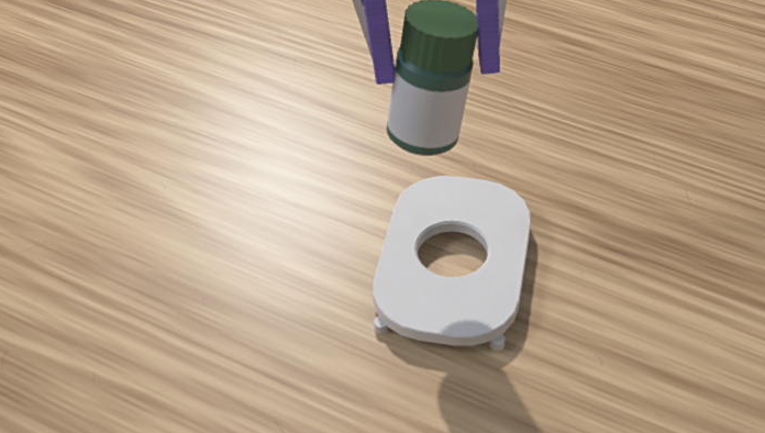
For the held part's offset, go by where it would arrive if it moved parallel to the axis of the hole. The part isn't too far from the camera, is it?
Yes, it is.
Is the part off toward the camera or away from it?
away
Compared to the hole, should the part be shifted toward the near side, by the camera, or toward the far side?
Toward the near side, 7 mm.
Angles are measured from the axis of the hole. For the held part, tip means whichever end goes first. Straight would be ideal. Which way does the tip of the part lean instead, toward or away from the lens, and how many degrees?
Toward the lens, 5.7°
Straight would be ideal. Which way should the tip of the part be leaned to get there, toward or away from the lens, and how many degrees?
Away from the lens, 5.7°
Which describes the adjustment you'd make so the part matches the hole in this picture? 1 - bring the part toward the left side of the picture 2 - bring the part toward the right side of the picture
2
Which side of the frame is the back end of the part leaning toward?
Right
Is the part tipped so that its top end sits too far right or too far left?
right
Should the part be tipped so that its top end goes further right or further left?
left
